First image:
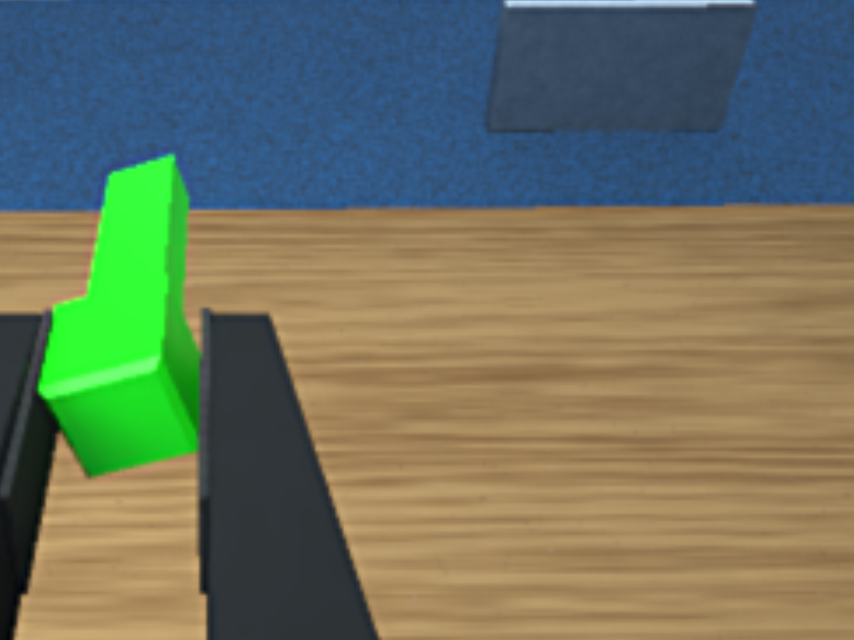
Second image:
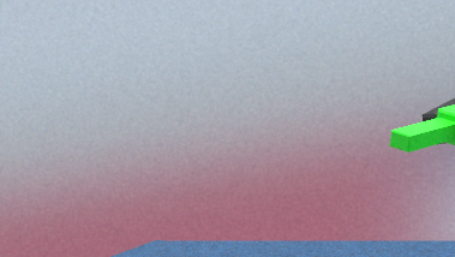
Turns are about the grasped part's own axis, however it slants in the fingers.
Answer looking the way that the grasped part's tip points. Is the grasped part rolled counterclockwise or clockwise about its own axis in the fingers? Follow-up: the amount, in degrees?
17.8 deg counterclockwise
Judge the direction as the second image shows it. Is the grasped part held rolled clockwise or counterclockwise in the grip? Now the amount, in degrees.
17.8 deg clockwise
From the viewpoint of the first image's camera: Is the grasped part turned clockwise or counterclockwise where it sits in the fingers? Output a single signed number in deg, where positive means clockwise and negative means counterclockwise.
-17.8
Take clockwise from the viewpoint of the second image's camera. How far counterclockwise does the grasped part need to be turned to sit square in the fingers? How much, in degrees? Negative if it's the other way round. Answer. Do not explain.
17.8
